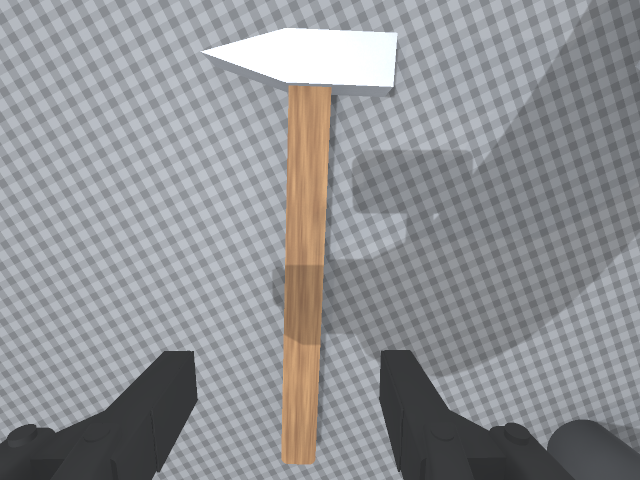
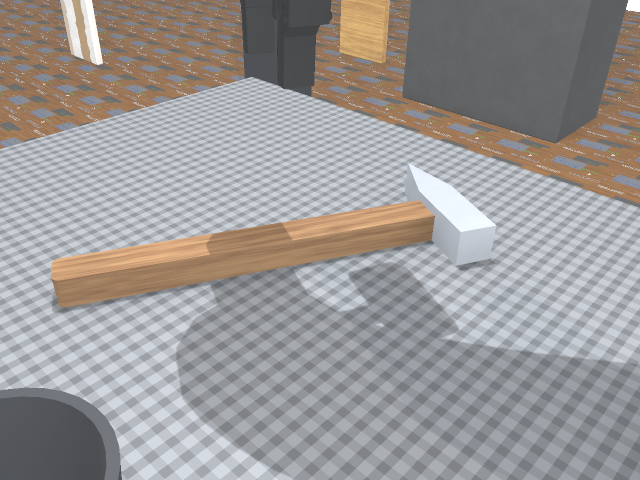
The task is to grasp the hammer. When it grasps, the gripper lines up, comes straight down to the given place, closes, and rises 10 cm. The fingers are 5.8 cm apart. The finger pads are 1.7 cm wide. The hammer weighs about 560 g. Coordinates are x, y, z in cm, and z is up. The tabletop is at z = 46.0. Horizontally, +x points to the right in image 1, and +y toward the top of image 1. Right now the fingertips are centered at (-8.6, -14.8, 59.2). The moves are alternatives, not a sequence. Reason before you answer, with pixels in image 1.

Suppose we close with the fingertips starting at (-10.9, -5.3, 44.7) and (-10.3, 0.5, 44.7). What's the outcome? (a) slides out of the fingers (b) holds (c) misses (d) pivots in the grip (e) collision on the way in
Open fingertips: (270, 123) and (277, 28)
Their height above the table: -1.3 cm
Way in: a finger hits the table at (261, 18).
Answer: e

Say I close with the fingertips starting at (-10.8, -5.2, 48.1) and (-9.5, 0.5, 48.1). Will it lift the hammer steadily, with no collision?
Open fingertips: (265, 113) and (285, 4)
Their height above the table: 2.1 cm
Way in: clear.
The fingers overlap it by 0.6 cm from their tips.
Width at the pads: 2.7 cm
Once gripped, the pads press on it about 10° from head-on.
Weight: about 560 g
Center of mass: (315, 99), 3.1 cm horizontally from the middle of where it's gripped
The pads can hold that.
Answer: Yes
